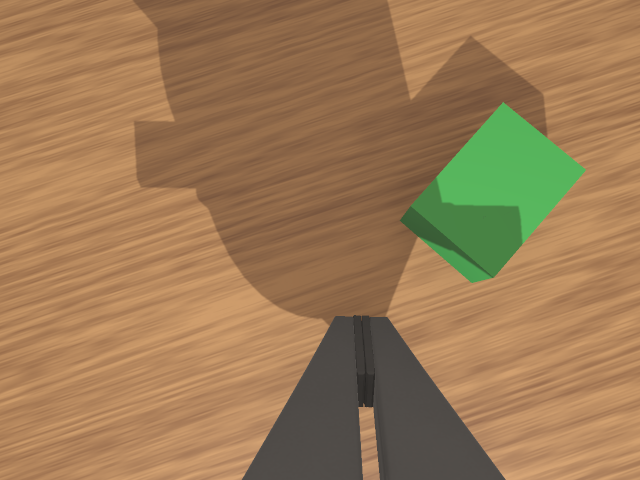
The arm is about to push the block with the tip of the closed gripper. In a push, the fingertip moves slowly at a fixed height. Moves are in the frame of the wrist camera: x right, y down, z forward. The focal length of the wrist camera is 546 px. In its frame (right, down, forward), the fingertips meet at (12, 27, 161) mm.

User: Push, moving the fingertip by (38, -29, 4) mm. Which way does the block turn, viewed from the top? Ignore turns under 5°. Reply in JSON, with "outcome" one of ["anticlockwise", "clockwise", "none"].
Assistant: {"outcome": "anticlockwise"}

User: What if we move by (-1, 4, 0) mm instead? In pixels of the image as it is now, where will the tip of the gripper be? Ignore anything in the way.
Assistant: (355, 344)

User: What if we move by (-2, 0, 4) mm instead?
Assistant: (351, 328)

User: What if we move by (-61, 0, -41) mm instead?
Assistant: (96, 361)

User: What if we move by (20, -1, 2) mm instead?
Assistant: (427, 325)

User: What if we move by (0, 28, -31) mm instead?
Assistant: (369, 471)
